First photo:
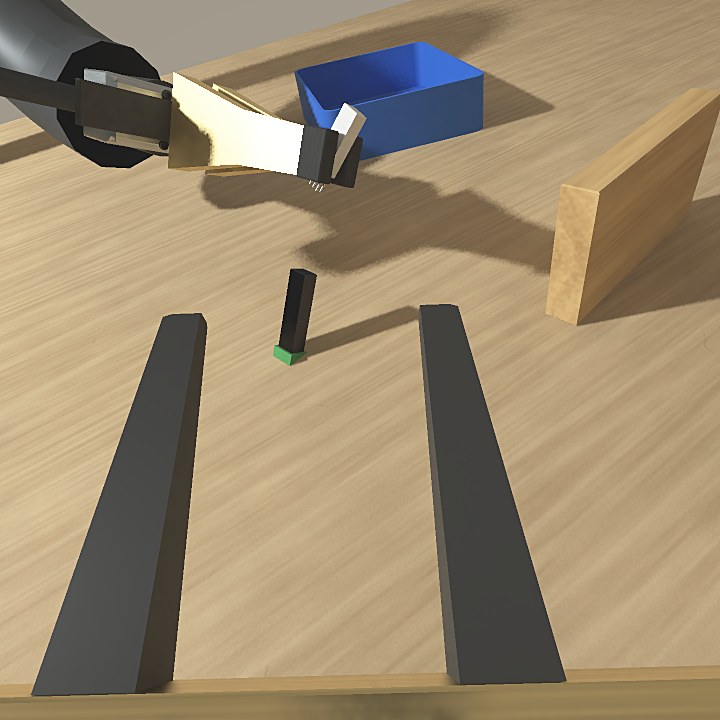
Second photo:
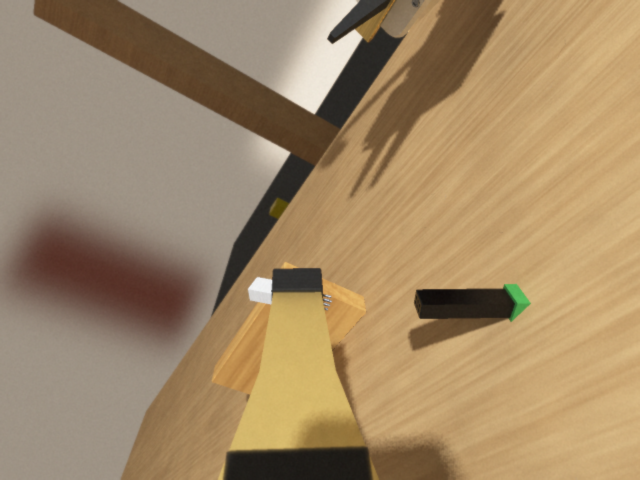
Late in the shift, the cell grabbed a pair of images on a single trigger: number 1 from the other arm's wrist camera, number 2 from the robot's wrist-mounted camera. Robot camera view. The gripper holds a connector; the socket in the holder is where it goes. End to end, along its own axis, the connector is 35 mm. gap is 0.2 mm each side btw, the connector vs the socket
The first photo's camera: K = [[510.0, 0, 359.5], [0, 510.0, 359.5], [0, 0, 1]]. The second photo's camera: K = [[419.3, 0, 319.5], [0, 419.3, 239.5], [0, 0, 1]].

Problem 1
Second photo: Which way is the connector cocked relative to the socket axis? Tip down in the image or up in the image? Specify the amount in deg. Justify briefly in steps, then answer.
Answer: Tip at [329, 303]
30 mm back along its center line: [263, 290]
If it were straight, that would be at [255, 304]
The difference has a component of 13.8 px up in the image
At about 2.41 px/mm, that's 13.8 / 2.41 = 5.7 mm
Its back end leans asin(5.7 / 30) = 11° that way, so its tip points down in the image
=> Down, 11°
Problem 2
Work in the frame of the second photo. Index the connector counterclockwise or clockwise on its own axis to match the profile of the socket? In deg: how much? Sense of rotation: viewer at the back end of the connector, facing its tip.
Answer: Counterclockwise, 1°
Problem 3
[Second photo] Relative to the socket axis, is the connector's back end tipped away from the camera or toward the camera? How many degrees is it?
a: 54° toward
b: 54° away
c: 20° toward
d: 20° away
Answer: d
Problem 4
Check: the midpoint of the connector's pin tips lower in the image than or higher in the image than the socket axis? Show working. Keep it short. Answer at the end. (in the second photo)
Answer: Tip at [329, 303], socket at [417, 304]
Gap along the axis ≈ 36.8 mm
Pushed straight in, it lands at [418, 301]
Its miss has a component of 2.2 px up in the image
Scale that way ≈ 2.43 px/mm
Offset = 2.2 / 2.43 = 0.9 mm
=> Higher
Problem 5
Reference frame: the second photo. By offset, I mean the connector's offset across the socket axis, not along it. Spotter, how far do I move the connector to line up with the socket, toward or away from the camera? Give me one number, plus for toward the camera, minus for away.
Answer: -0.9 mm
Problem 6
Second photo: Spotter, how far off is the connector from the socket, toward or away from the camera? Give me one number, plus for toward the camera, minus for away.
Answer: +0.9 mm
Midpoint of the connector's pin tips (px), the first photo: [315, 187]
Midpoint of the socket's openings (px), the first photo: [303, 271]
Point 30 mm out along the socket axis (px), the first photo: [314, 204]
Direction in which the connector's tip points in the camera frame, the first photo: [-0.50, 0.71, 0.50]
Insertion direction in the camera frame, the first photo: [-0.20, 0.91, 0.36]
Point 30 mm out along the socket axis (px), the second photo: [345, 305]
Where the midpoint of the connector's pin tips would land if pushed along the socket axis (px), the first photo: [301, 271]
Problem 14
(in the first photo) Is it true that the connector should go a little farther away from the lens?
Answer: Yes
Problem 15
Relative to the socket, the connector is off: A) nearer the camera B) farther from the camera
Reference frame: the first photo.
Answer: A
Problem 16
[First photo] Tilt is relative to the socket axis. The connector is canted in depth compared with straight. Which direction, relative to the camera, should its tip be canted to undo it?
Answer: Toward the camera
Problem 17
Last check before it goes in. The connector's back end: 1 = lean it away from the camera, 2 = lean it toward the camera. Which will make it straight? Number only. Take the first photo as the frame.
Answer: 1
